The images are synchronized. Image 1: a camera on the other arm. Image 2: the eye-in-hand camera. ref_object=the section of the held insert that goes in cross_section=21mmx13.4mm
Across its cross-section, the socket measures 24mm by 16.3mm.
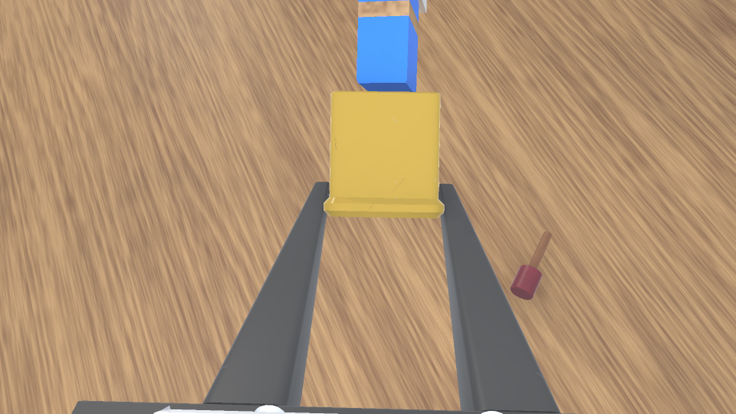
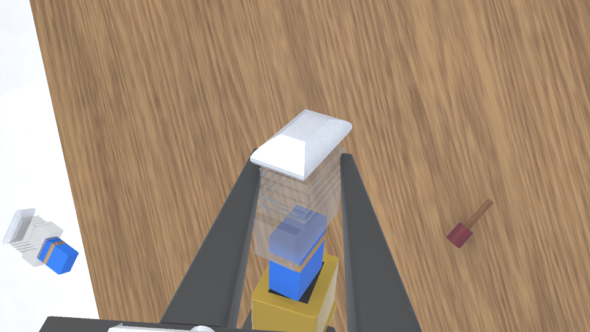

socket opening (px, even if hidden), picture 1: (385, 102)
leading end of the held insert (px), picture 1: (388, 89)
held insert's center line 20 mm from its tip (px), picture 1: (390, 16)
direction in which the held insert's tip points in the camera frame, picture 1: [-0.03, 1.00, 0.04]
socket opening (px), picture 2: (297, 276)
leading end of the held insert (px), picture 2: (295, 278)
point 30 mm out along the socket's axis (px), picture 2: (300, 222)
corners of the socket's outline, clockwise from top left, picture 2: (288, 252), (323, 262), (306, 302), (268, 291)
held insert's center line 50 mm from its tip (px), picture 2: (301, 181)
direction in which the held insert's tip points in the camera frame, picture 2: [-0.04, 0.82, 0.57]
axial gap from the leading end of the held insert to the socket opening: 3.0 mm
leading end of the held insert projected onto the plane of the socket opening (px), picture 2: (295, 283)
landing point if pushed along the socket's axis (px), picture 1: (387, 100)
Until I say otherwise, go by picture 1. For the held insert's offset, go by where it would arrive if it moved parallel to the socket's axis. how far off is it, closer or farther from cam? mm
closer, 4.1 mm
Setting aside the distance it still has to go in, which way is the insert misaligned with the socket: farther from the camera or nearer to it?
Nearer
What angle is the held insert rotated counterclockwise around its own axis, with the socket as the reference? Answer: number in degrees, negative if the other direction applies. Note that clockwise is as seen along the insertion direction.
-10
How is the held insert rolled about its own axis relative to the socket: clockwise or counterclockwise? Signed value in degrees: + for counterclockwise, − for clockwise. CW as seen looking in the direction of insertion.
-10
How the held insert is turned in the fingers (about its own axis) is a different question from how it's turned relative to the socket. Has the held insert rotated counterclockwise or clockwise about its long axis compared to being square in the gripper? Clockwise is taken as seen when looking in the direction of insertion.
clockwise
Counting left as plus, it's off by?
-0.7 mm
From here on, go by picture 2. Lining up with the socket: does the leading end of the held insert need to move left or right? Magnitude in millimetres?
right, 0.6 mm
